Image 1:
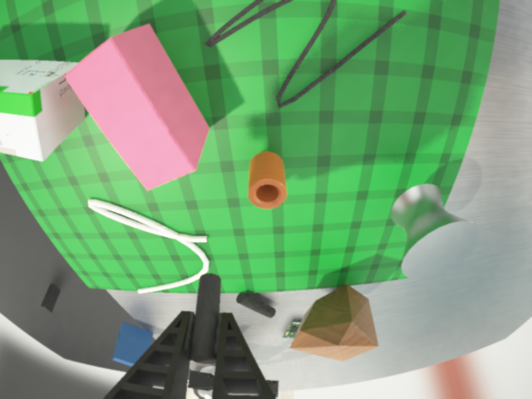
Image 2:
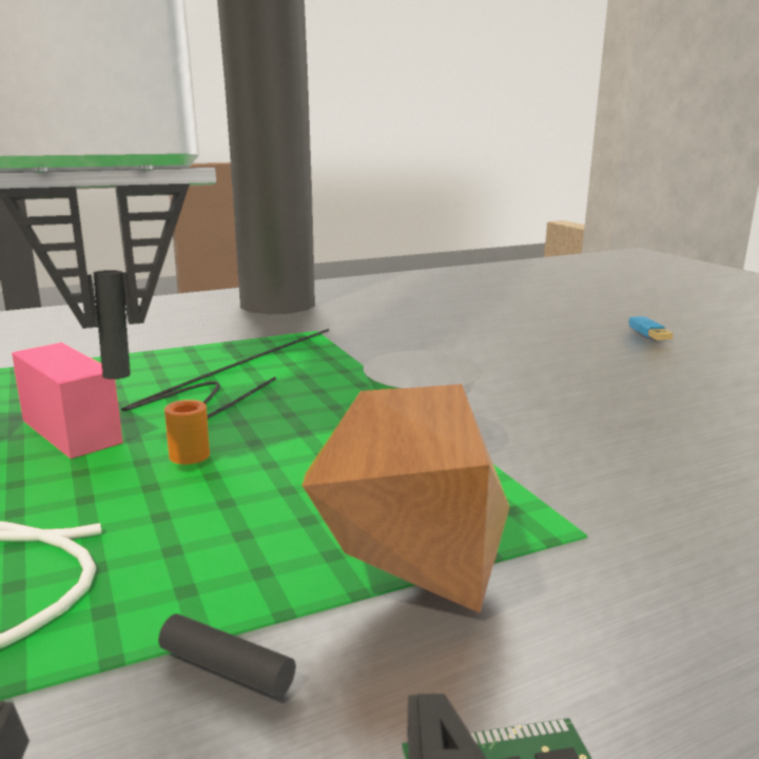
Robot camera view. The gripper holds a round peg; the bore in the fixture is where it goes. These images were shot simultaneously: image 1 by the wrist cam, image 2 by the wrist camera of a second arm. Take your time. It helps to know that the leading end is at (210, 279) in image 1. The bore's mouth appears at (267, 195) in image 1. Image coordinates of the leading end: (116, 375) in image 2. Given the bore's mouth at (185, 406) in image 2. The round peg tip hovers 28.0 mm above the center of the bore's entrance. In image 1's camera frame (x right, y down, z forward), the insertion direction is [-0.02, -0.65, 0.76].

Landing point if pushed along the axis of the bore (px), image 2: (124, 440)
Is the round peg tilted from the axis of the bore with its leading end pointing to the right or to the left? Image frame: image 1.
Left
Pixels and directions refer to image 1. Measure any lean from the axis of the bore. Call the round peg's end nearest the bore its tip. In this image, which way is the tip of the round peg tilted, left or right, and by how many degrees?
Left, 2 degrees
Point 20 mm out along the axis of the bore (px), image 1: (268, 226)
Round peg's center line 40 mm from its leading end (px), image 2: (108, 273)
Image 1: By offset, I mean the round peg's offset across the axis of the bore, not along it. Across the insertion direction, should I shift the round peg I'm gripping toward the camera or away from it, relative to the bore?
I should shift it toward the camera.
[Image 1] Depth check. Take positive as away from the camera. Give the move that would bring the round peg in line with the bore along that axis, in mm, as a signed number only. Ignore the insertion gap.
-31
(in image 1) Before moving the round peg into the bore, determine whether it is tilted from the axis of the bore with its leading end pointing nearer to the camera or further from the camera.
Further
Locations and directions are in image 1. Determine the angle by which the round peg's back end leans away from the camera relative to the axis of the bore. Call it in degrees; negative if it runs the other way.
-2
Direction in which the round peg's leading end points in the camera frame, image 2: [-0.03, 0.95, 0.30]
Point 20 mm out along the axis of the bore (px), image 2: (181, 364)
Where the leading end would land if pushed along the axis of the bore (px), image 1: (216, 235)
